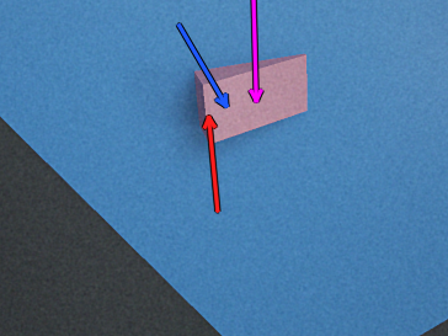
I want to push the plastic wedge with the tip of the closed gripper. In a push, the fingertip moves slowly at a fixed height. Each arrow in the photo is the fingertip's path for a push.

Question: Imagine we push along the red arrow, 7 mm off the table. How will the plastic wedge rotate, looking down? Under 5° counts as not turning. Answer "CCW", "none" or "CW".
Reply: CW
